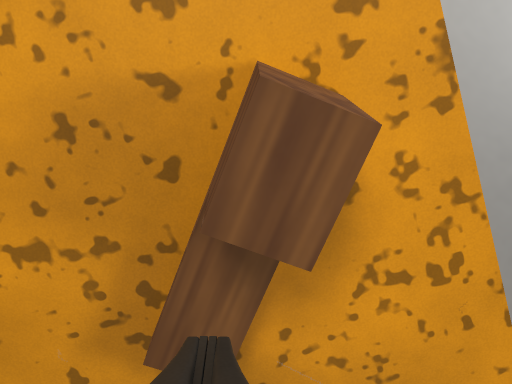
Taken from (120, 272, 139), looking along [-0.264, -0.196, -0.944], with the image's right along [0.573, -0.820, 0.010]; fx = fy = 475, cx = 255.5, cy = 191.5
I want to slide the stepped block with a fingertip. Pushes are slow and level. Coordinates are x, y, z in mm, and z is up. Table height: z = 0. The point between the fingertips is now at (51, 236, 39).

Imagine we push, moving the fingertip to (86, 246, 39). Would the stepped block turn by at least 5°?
No.

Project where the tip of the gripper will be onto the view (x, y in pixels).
(260, 226)

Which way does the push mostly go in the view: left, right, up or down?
up

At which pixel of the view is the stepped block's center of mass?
(255, 207)

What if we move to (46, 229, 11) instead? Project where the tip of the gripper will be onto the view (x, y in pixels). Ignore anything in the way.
(227, 315)

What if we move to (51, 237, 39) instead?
(206, 351)
